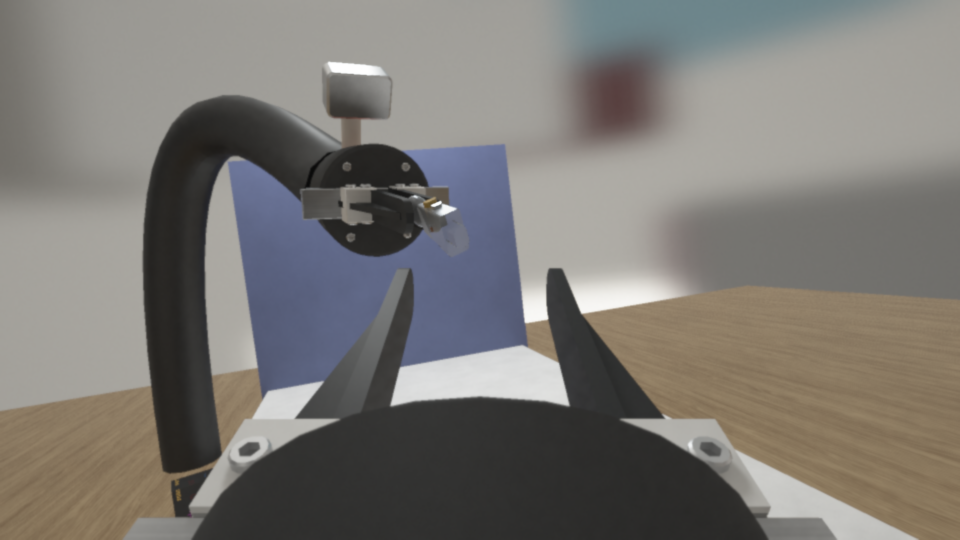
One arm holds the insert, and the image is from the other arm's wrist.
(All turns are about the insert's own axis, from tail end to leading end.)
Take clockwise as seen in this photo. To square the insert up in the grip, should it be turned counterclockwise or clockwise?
Clockwise
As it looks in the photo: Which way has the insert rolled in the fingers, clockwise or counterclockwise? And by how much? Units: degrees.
Counterclockwise, 19°
